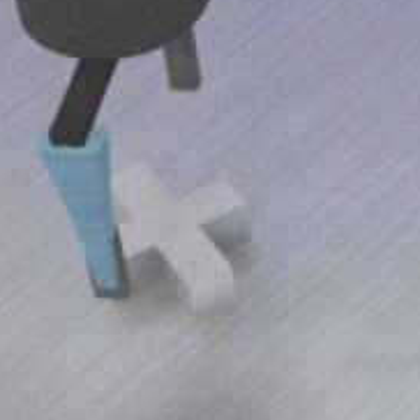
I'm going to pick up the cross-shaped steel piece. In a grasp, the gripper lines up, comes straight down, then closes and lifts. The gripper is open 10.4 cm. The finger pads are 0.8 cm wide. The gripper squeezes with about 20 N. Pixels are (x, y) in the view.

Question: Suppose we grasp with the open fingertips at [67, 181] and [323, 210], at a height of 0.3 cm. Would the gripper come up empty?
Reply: Yes.
